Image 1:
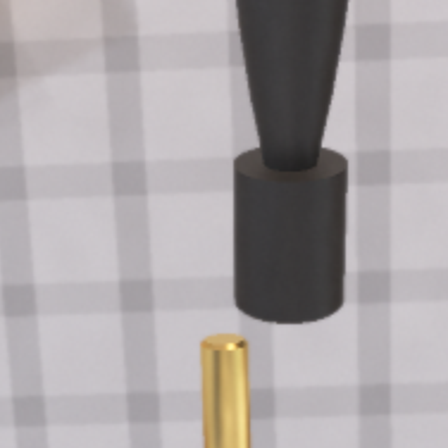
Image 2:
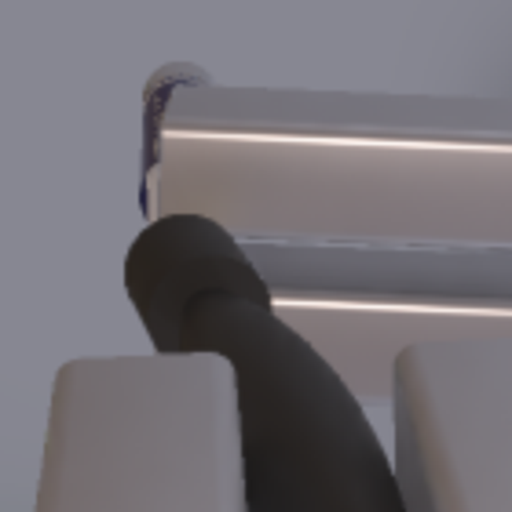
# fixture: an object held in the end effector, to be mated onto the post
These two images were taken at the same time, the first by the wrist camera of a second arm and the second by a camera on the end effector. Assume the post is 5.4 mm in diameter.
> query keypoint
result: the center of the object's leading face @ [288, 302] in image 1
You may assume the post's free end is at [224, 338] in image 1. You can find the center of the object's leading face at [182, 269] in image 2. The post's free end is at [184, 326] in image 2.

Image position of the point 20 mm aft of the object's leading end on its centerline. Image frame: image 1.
[290, 126]
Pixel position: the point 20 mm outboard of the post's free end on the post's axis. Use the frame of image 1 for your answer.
[218, 158]
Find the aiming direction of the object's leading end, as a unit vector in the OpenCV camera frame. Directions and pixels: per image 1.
[0.03, 0.87, 0.49]
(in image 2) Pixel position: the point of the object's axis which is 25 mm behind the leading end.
[228, 344]
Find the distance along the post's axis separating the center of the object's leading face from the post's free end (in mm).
4
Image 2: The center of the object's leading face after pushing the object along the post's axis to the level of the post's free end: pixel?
[181, 259]
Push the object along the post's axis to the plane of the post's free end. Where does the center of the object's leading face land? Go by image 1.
[289, 334]
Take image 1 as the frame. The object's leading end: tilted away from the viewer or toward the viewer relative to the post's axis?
away
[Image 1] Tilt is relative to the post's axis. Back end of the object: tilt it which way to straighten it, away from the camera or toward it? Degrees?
Away from the camera, 9.4°
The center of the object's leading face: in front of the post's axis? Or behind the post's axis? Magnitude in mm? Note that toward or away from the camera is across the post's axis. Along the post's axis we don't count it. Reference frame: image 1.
1 mm behind
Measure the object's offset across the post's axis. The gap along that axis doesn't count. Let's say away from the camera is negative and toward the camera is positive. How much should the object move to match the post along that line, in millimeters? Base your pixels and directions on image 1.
+1 mm
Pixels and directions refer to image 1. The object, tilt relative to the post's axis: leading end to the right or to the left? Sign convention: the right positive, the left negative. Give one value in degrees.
-1.1
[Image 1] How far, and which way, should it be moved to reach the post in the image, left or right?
7 mm left
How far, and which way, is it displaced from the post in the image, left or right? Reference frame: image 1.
7 mm right
